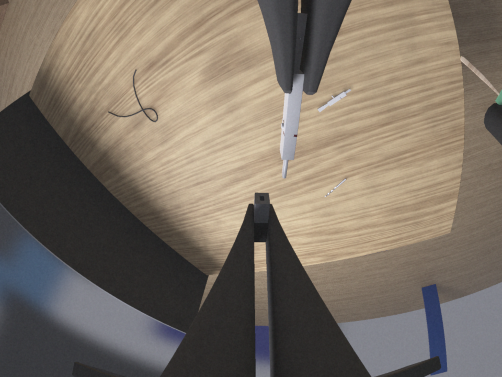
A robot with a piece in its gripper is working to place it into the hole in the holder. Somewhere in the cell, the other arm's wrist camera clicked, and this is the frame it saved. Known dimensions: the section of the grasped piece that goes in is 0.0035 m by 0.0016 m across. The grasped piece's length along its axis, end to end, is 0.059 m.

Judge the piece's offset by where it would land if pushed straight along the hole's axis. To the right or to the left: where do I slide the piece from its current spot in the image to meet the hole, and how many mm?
To the left, 8.1 mm
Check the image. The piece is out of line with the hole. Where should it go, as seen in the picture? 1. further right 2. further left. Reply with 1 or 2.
2
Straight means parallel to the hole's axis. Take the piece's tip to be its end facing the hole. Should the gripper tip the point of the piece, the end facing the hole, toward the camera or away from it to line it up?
Toward the camera
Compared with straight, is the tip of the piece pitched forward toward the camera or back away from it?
The tip is pitched back away from the camera.
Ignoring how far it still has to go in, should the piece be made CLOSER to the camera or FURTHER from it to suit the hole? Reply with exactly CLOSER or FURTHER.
FURTHER
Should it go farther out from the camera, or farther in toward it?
Farther out from the camera, 3.1 mm.
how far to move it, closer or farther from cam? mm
farther, 3.1 mm
